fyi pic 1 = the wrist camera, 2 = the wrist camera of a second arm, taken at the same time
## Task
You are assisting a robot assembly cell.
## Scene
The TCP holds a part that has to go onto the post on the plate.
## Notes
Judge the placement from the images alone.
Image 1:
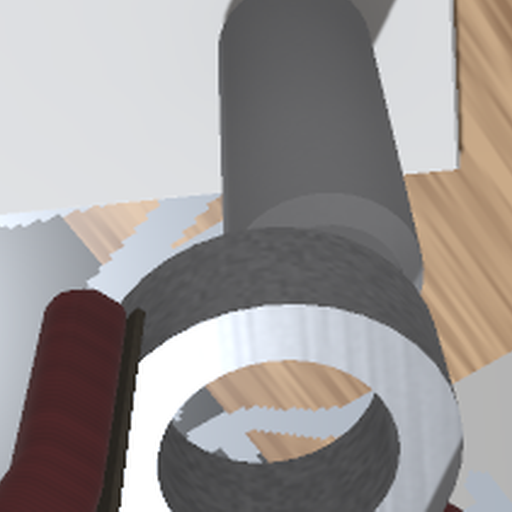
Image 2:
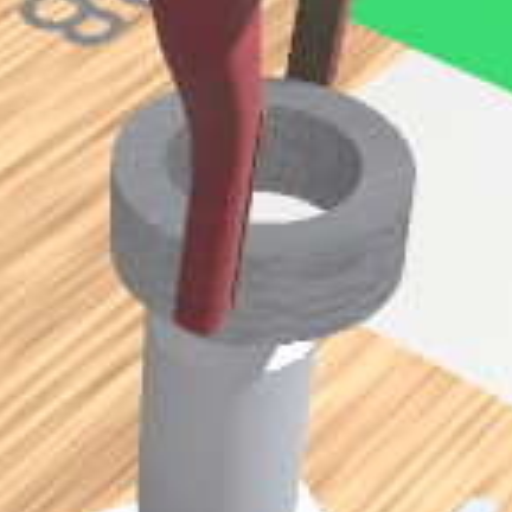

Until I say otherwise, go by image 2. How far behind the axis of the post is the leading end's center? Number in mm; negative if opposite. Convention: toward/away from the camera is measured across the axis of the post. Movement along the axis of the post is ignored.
-5.2
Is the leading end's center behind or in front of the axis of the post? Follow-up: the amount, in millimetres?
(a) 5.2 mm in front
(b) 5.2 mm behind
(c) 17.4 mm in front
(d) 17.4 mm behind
a
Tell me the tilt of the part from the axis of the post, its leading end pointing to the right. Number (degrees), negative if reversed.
1
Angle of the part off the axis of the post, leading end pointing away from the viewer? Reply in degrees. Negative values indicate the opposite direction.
-1
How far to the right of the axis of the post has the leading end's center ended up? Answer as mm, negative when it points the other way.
1.9
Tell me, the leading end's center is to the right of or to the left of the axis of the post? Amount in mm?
1.9 mm right
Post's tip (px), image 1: (326, 291)
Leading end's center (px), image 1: (269, 372)
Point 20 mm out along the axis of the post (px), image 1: (347, 447)
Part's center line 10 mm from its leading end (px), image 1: (279, 456)
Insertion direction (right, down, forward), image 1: [-0.09, -0.37, 0.92]
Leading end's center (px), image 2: (257, 249)
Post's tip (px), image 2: (233, 298)
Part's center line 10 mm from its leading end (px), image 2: (263, 164)
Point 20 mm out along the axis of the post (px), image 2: (246, 141)
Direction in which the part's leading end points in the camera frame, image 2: [-0.02, 0.79, 0.62]
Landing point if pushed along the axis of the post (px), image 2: (249, 335)
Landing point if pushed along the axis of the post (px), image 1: (263, 290)
